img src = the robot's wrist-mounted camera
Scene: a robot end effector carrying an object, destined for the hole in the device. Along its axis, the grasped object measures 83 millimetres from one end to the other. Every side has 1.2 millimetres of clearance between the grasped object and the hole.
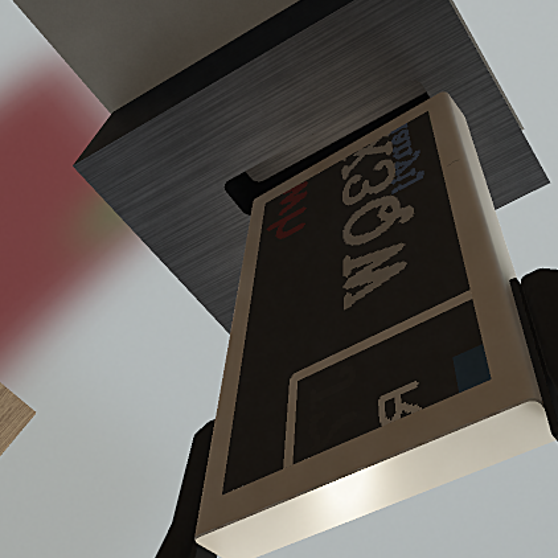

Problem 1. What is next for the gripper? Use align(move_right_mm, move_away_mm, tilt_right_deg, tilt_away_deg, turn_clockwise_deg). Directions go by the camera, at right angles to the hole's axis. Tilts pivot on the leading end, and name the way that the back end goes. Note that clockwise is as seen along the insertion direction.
align(-7.4, 1.9, 0, -6, 3)
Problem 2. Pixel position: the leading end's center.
x=355, y=161
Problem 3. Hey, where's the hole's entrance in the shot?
x=328, y=150
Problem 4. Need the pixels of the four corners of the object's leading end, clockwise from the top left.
x=250, y=200, x=445, y=88, x=467, y=120, x=276, y=226
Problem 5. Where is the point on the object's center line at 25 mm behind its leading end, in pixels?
x=358, y=226
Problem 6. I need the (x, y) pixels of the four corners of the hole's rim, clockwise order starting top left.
x=220, y=184, x=417, y=76, x=441, y=115, x=248, y=218
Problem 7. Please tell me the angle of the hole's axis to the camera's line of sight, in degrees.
30
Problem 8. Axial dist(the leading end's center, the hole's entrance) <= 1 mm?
No
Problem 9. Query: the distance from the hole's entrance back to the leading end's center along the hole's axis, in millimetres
9.1
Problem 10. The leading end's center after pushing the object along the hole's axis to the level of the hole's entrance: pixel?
x=355, y=144
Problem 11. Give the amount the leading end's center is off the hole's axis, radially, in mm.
7.7
